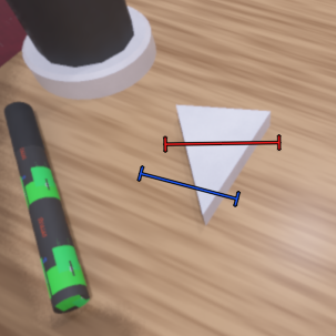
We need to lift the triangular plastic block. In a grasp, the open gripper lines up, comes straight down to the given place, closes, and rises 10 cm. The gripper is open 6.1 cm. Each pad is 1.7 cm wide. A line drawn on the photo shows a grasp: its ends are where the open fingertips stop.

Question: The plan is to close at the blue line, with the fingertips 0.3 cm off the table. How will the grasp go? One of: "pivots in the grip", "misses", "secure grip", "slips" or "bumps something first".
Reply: secure grip
